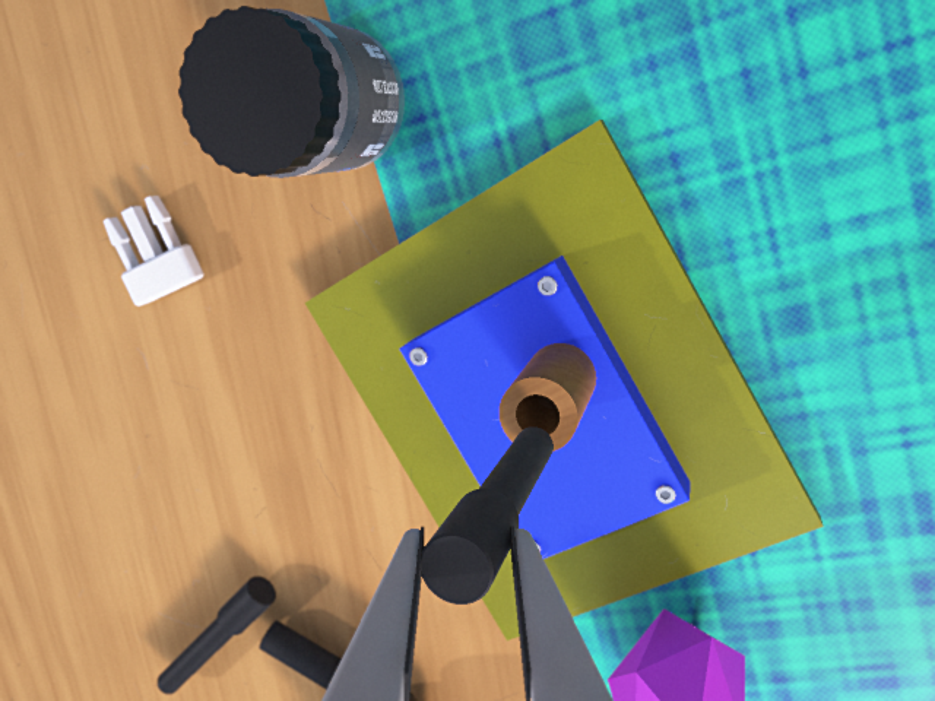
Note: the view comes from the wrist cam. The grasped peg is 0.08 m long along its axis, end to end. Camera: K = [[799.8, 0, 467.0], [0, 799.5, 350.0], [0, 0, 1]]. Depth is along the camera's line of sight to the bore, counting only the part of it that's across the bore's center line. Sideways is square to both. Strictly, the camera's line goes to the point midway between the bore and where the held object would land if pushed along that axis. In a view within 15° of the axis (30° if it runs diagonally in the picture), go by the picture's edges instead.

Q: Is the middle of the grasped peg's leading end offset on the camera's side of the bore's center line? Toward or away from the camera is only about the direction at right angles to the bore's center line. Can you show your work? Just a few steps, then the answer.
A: Leading end at (534, 444), bore at (537, 415)
Gap along the axis ≈ 3.0 mm
Pushed straight in, it lands at (537, 440)
Its miss has a component of 21.7 px away from the camera
Scale that way ≈ 3.24 px/mm
Offset = 21.7 / 3.24 = 6.7 mm
=> no
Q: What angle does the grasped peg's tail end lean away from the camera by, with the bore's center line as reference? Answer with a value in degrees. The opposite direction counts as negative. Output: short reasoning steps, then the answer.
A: Leading end at (534, 444)
50 mm back along its center line: (493, 509)
If it were straight, that would be at (488, 527)
The difference has a component of 17.1 px towards the camera
At about 3.93 px/mm, that's 17.1 / 3.93 = 4.4 mm
Its tail end leans asin(4.4 / 50) = 5° that way, so its leading end points away from the camera
=> -5
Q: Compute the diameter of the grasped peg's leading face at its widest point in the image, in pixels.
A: 31 px
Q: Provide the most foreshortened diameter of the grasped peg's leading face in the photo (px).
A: 29 px
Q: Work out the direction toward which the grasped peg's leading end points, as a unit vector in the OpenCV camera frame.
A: [0.26, -0.18, 0.95]
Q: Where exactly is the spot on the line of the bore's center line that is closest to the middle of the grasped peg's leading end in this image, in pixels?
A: (535, 419)
